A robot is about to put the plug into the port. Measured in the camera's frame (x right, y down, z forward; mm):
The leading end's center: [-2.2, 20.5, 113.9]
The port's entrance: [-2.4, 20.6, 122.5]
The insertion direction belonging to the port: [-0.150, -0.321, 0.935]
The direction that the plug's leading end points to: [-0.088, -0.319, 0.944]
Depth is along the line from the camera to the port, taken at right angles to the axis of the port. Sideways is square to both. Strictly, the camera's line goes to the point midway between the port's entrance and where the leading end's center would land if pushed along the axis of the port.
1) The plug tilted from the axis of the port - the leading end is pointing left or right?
Right
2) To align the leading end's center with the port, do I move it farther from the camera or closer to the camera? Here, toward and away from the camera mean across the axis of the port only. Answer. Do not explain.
Farther
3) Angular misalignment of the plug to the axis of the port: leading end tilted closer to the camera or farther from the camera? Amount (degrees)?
1° farther
